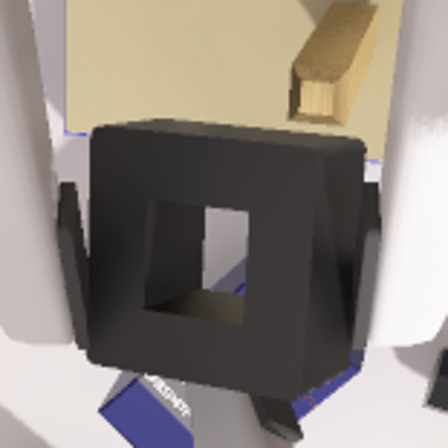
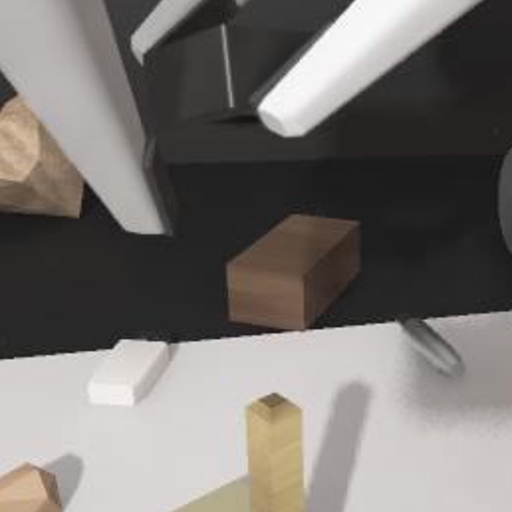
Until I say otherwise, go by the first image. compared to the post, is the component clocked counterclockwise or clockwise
counterclockwise
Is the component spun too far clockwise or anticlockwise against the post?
anticlockwise
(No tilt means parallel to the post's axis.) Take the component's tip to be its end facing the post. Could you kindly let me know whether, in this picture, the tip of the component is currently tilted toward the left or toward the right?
The tip is tilted toward the right.
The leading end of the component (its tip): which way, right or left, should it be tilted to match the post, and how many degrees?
Left, 17°
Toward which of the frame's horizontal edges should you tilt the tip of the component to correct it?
Toward the top edge
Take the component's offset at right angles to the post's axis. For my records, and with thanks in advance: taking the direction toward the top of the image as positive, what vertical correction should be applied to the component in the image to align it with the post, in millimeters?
+2.9 mm
